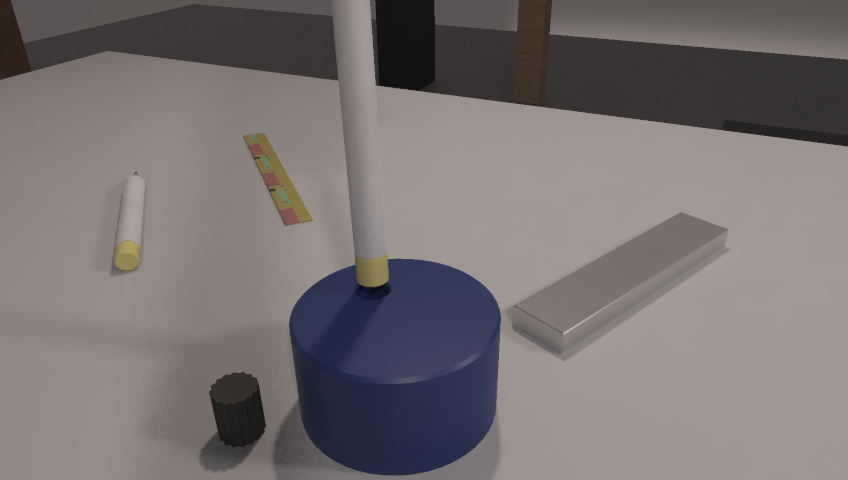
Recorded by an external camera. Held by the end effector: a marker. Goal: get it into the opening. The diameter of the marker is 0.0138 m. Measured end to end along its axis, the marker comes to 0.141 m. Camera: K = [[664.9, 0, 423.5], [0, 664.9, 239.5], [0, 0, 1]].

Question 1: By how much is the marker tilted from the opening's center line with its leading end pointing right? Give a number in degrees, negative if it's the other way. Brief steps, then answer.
Leading end at [373, 280]
50 mm back along its center line: [364, 170]
If it were straight, that would be at [366, 173]
The difference has a component of 2.3 px left
At about 2.53 px/mm, that's 2.3 / 2.53 = 0.9 mm
Its back end leans asin(0.9 / 50) = 1° that way, so its leading end points right
Answer: +1

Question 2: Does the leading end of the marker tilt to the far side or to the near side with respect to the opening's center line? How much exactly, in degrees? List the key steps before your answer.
Leading end at [373, 280]
50 mm back along its center line: [364, 170]
If it were straight, that would be at [366, 173]
The difference has a component of 3.5 px to the far side
At about 0.99 px/mm, that's 3.5 / 0.99 = 3.5 mm
Its back end leans asin(3.5 / 50) = 4° that way, so its leading end points to the near side
Answer: 4° to the near side
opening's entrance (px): [372, 289]
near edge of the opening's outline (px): [373, 298]
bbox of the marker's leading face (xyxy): [359, 274, 386, 287]
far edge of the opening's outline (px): [372, 280]
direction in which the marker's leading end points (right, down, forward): [0.04, 0.91, 0.42]
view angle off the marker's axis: 62°
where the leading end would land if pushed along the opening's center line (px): [373, 287]
